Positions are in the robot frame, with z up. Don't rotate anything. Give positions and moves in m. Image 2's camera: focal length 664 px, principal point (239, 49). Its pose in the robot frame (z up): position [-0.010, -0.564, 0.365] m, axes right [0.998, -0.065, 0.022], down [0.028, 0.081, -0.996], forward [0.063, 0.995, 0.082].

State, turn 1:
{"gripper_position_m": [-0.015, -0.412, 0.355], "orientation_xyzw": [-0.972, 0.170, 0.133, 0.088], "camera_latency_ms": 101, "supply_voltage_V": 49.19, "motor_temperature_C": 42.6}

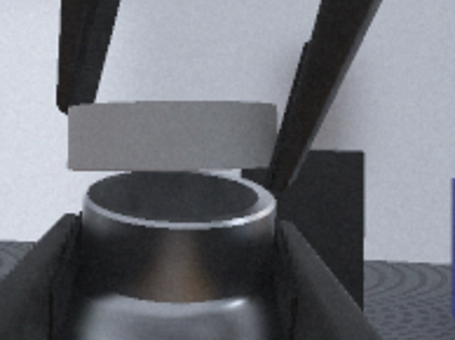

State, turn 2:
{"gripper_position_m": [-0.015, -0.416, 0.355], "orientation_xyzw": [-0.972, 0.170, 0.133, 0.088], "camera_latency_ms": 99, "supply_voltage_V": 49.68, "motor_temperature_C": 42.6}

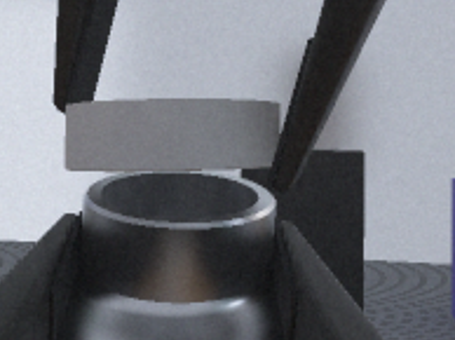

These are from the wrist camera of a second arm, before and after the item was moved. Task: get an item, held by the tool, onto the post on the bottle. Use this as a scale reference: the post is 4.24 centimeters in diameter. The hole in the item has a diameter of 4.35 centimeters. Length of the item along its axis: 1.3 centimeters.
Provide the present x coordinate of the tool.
-0.015 m
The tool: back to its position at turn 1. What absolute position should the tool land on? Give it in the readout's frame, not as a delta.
[-0.015, -0.412, 0.355]
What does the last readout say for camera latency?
99 ms
